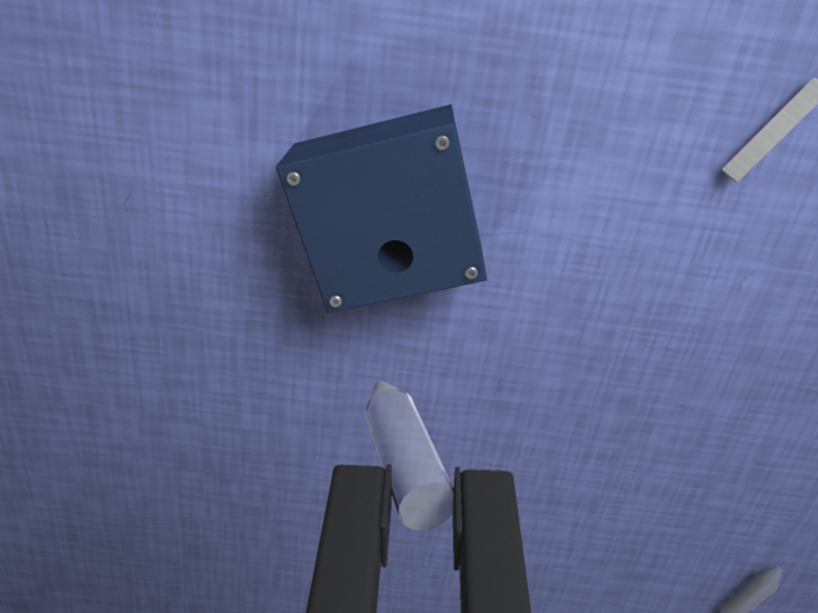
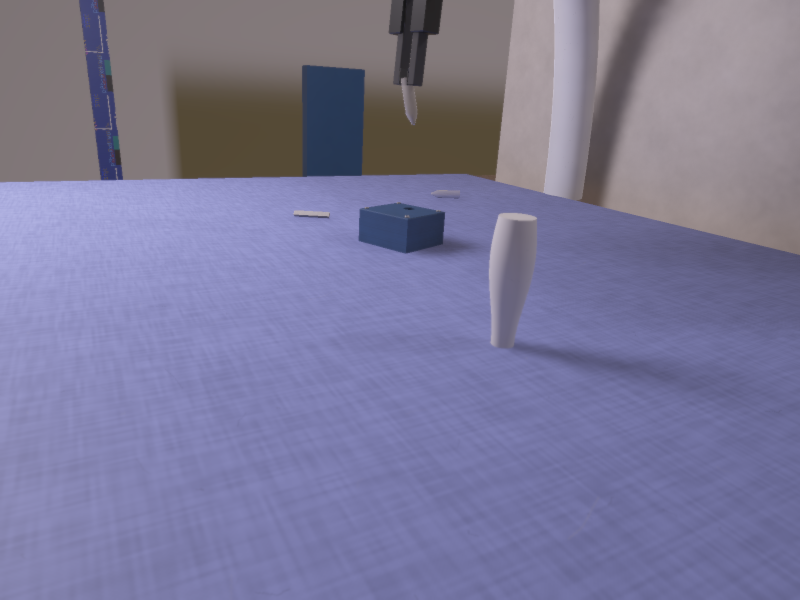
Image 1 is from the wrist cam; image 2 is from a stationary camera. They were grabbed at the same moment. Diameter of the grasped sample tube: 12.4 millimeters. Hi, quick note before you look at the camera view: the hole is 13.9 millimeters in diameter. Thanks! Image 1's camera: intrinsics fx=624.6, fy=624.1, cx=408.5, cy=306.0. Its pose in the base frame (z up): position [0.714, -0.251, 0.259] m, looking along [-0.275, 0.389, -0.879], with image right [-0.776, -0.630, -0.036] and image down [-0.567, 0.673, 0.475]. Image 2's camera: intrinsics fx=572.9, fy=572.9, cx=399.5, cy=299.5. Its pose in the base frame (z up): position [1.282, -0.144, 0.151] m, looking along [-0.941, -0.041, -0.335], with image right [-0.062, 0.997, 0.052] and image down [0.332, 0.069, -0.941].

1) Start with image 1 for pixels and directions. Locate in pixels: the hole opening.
[395, 256]

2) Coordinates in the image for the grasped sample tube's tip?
[380, 386]

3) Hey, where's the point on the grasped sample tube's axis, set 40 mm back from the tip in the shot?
[420, 487]

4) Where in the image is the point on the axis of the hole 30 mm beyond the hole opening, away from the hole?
[391, 291]

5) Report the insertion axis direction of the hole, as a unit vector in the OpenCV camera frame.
[0.04, -0.48, 0.88]

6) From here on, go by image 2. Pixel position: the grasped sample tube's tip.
[413, 124]

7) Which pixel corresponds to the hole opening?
[409, 208]

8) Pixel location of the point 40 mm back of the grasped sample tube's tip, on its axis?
[407, 84]

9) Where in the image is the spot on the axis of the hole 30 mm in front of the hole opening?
[411, 180]

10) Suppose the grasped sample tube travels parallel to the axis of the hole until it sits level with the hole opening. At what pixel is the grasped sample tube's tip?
[408, 208]

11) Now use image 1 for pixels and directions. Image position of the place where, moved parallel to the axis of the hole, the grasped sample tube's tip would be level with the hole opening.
[397, 253]

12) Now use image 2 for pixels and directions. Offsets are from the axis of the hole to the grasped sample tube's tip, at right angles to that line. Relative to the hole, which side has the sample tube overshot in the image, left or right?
Left

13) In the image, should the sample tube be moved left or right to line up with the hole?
Right

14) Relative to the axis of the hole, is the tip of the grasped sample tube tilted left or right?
right

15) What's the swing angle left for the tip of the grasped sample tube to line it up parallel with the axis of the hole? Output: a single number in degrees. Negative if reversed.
12

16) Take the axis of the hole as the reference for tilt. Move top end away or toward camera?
toward
